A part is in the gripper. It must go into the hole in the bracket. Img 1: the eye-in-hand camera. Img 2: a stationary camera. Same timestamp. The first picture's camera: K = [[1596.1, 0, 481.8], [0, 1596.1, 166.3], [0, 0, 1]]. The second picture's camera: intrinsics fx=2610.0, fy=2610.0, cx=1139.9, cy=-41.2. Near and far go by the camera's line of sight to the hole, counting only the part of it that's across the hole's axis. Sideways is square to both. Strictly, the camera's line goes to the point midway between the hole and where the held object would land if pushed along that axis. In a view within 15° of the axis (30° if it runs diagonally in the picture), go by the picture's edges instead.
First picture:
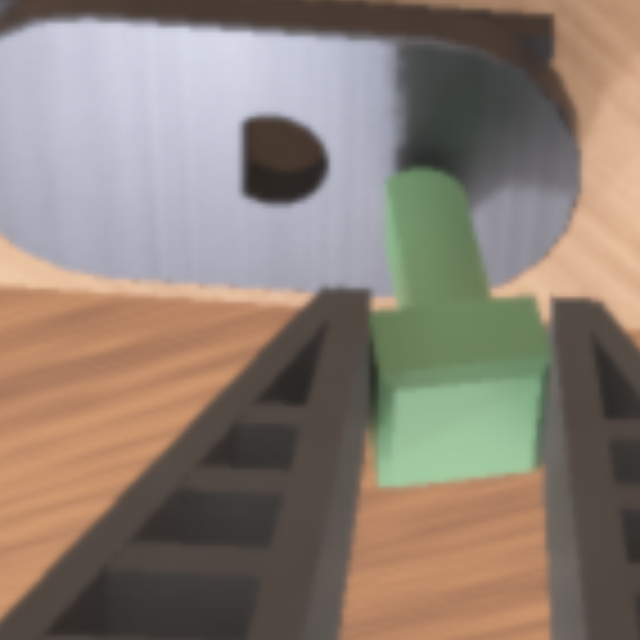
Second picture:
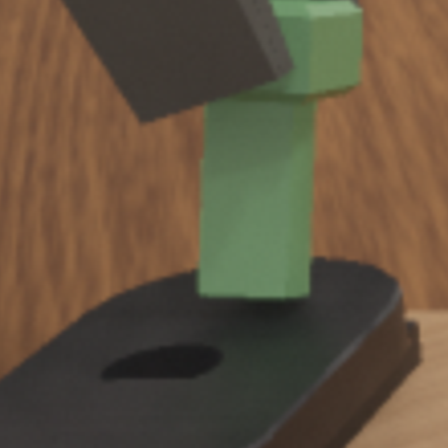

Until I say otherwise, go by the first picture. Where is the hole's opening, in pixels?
(273, 161)
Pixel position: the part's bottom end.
(414, 208)
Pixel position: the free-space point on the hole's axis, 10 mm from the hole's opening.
(258, 228)
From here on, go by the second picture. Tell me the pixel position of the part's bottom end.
(253, 294)
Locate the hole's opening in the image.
(162, 365)
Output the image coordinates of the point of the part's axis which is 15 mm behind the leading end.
(260, 127)
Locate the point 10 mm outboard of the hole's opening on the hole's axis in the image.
(146, 254)
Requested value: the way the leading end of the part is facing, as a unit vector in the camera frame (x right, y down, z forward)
[-0.05, 1.00, 0.02]
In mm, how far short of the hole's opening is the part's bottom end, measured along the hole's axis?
1.6 mm
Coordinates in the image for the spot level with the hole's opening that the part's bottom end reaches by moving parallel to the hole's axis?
(255, 310)
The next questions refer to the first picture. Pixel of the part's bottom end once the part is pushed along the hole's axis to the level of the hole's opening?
(415, 197)
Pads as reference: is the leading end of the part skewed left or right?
Left
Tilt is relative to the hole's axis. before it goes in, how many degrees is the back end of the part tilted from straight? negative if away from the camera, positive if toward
-3.3°
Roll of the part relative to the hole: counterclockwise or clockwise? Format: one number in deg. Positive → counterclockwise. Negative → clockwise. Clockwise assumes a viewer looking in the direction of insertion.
1.6
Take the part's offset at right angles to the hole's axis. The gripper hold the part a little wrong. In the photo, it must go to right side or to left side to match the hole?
Left side
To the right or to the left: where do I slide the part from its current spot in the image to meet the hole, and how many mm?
To the left, 13.2 mm
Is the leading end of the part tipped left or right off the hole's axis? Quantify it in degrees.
Left, 12.6°
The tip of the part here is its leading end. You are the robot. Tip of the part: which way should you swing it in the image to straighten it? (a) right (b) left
a
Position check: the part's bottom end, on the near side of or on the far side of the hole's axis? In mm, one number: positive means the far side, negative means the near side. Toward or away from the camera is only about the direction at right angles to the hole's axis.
1.5
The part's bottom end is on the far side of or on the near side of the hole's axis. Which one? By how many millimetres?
Far side, 1.5 mm
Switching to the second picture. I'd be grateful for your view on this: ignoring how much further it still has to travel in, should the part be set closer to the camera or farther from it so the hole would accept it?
closer
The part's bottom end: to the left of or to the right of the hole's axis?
Right
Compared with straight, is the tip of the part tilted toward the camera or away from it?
The tip is tilted 9.2° toward the camera.
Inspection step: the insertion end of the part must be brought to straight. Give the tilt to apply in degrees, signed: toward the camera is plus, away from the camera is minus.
-9.2°
